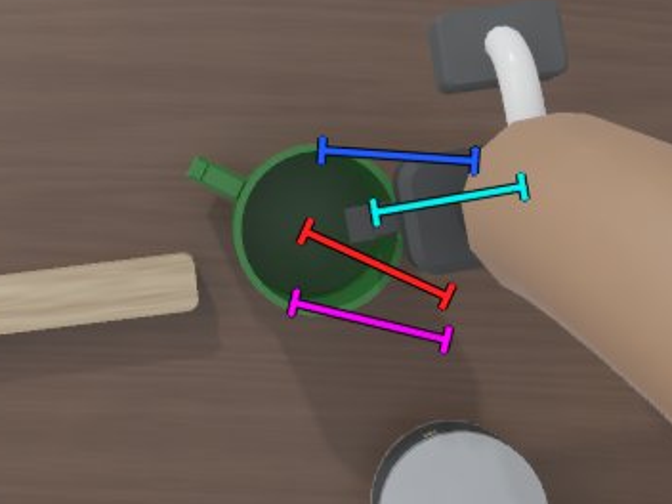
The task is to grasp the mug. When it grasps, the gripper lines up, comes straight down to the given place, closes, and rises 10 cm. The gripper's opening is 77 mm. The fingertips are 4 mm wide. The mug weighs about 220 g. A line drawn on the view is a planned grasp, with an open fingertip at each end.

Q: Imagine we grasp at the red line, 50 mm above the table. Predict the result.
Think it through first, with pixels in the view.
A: Open fingertips: (305, 231) and (447, 296)
Way in: clear.
The fingers overlap it by 35 mm from their tips.
Width at the pads: 3 mm
Once gripped, the pads press on it head-on.
Weight: about 220 g
Center of mass: (301, 220), 44 mm horizontally from the middle of where it's gripped
The pads can hold that.
Answer: It's held firmly, and lifts cleanly.
